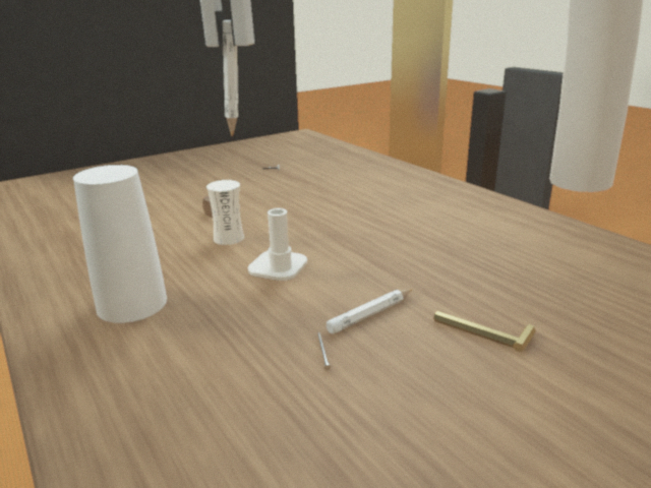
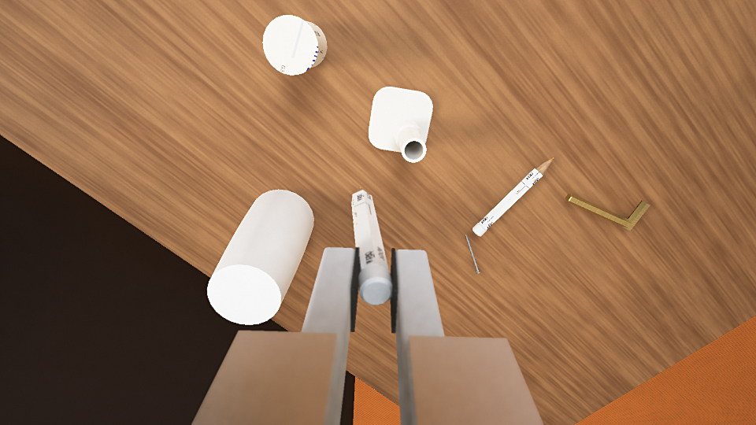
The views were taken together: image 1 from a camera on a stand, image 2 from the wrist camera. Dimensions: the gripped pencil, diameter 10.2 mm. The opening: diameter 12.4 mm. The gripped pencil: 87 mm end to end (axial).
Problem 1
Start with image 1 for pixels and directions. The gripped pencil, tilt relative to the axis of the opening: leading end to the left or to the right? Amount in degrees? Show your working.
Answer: Leading end at (232, 135)
50 mm back along its center line: (230, 72)
If it were straight, that would be at (226, 71)
The difference has a component of 4.6 px to the right
At about 1.31 px/mm, that's 4.6 / 1.31 = 3.5 mm
Its back end leans asin(3.5 / 50) = 4° that way, so its leading end points to the left
So: 4° left
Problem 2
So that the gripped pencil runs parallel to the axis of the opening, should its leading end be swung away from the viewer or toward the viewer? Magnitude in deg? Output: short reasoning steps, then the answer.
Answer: If it were straight, the gripped pencil would be seen about 77° from end-on
It's seen about 74° from end-on
Its back end leans 77 - 74 = 3° toward the viewer, so its leading end points away from the viewer
So: 3° toward
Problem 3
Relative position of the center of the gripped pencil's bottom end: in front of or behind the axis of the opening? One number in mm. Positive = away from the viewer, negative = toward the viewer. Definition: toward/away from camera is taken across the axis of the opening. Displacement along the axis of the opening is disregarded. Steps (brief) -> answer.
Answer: Image 1: leading end at (232, 135), opening at (277, 212)
Image 2: leading end at (359, 188), opening at (413, 150)
Let g be the gap along the axis, d the offset away from image 1's camera, and s the offset to the right in image 1
s ≈ -32.2 mm
In image 1 it looks 64.2 mm out along the axis: 0.93 g + 0.37 d + 0.01 s = 64.2
In image 2 it looks 6.5 mm out along the axis: 0.27 g - 0.96 d + 0.06 s = 6.5
Solving: g = 65.5 mm, d = 9.6 mm
So: 9.6
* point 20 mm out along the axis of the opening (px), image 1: (275, 189)
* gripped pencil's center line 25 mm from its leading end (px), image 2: (362, 208)
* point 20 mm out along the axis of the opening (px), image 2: (417, 158)
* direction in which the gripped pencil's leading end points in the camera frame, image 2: [-0.10, -0.43, 0.90]
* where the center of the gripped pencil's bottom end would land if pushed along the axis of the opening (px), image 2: (362, 153)
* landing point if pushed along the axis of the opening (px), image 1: (239, 210)
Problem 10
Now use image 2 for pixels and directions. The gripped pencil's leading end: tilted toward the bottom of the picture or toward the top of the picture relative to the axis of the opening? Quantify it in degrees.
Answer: 1° up
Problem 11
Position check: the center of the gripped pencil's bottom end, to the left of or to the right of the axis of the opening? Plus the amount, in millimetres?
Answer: 33.7 mm left
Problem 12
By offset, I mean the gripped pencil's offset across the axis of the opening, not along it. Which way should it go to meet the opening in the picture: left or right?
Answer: Right
